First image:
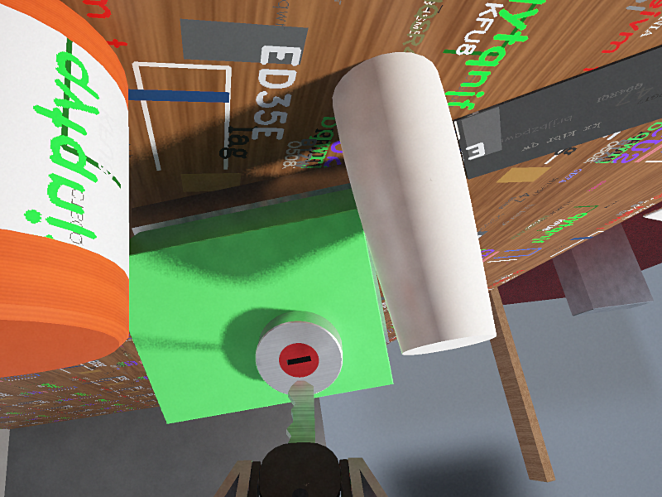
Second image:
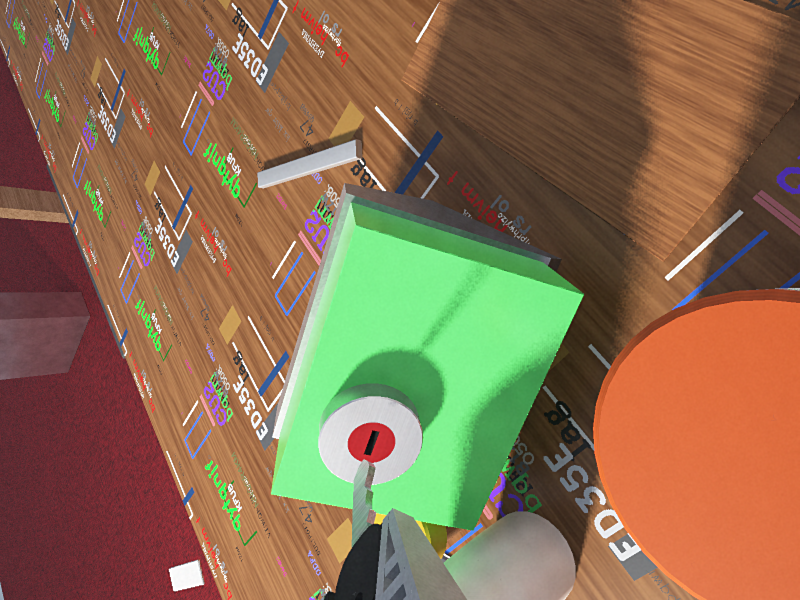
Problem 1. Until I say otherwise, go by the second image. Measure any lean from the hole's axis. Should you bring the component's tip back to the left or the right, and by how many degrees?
The left, 4°

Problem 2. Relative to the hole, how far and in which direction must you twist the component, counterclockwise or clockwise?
Twist it 13° counterclockwise.

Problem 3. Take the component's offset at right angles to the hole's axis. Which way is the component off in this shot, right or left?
It's off to the left.

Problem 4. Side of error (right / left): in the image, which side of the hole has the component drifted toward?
Left
